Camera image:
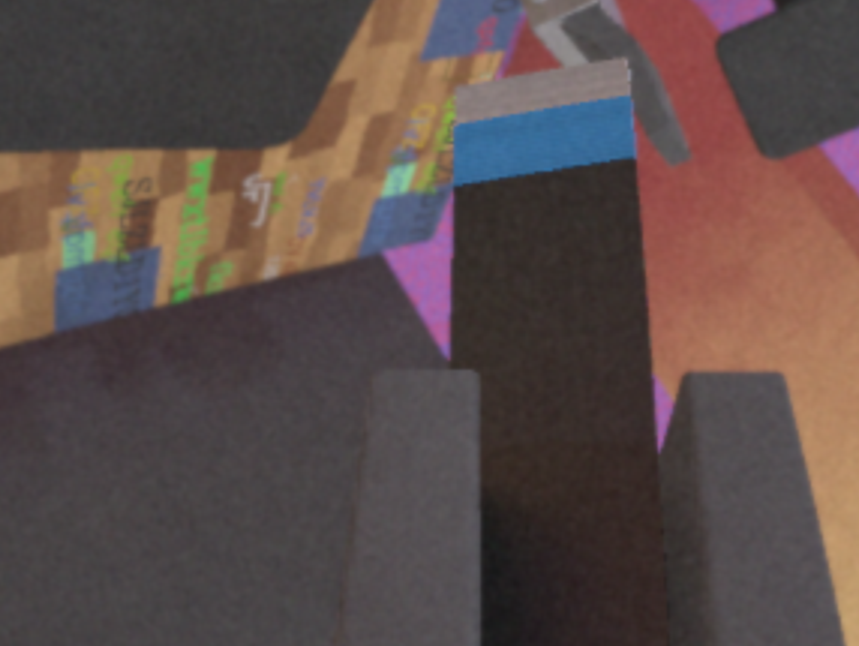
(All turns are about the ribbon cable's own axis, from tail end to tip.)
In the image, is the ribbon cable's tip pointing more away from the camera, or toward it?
away
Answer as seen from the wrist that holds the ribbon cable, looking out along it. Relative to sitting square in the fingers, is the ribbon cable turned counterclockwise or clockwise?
counterclockwise
